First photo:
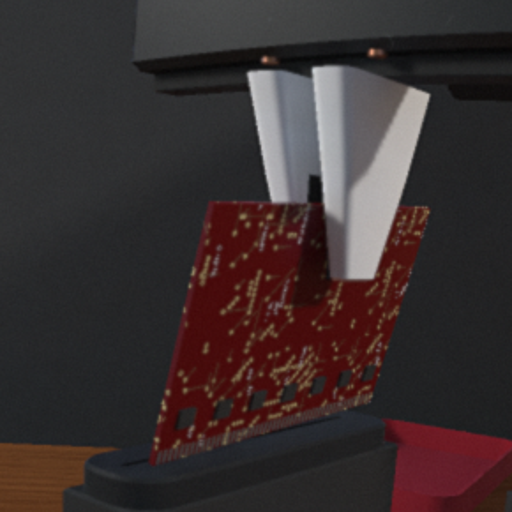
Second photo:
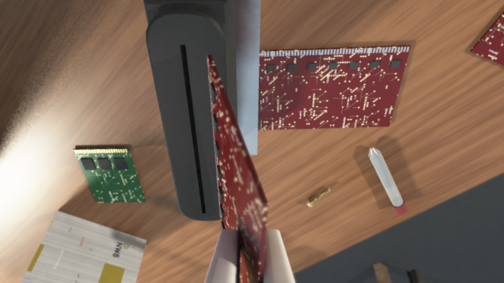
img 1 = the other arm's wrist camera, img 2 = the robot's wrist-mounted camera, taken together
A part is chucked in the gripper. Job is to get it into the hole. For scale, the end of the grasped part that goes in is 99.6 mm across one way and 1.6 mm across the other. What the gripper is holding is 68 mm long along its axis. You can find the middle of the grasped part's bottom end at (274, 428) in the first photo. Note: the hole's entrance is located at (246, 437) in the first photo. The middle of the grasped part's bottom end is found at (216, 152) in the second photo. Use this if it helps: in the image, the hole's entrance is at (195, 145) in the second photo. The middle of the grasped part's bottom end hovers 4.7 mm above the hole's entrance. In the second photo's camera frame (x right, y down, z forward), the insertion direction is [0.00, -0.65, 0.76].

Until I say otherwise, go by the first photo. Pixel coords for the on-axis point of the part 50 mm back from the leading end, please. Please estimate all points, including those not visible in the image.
(321, 266)
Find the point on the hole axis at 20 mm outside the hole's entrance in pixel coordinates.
(251, 371)
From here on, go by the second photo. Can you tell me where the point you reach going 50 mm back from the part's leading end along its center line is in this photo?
(244, 249)
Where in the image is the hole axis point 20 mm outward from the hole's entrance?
(189, 177)
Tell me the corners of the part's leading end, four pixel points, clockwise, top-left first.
(207, 61), (211, 60), (222, 213), (219, 213)
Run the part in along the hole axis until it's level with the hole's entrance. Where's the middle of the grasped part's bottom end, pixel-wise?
(217, 145)
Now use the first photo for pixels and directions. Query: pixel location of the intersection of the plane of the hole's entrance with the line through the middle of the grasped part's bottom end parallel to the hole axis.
(273, 444)
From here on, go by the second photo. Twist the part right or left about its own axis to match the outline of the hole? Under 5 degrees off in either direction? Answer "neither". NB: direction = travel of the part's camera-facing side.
neither
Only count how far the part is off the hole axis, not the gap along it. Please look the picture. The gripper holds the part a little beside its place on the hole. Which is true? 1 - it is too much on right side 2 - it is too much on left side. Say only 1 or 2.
1
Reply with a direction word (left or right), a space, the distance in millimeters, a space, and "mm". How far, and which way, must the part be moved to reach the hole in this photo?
left 9.8 mm
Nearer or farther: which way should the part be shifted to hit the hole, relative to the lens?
Farther
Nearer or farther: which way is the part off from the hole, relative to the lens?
Nearer
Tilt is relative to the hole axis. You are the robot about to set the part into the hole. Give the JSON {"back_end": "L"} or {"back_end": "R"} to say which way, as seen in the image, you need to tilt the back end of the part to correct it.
{"back_end": "L"}
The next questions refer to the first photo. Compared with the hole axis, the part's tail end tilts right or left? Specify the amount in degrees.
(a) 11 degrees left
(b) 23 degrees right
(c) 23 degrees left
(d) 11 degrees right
d
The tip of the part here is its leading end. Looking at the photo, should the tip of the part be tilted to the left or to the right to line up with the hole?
To the right.
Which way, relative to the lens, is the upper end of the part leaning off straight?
Toward the lens
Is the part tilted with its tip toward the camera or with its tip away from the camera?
It's tilted 12° with its tip away from the camera.
